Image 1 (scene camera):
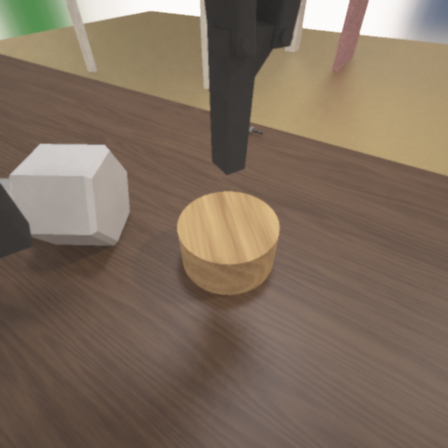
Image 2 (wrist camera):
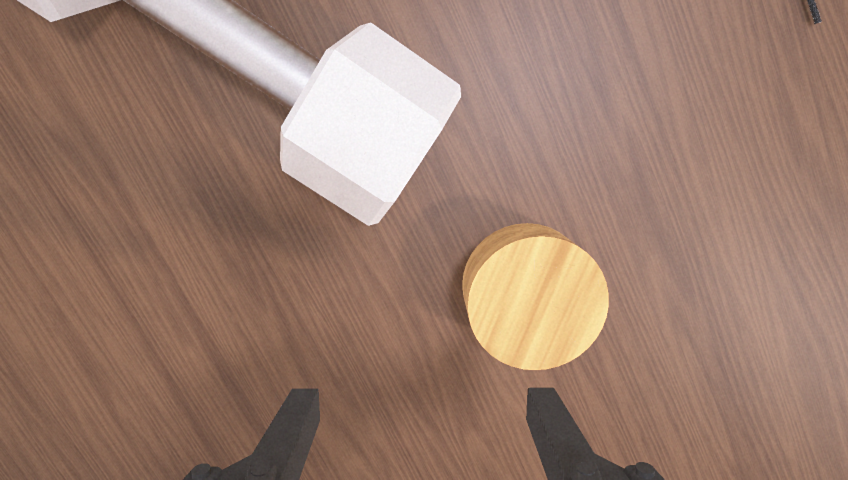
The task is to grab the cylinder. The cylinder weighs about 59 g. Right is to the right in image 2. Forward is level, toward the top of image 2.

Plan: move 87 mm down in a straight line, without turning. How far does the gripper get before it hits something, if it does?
About 55 mm
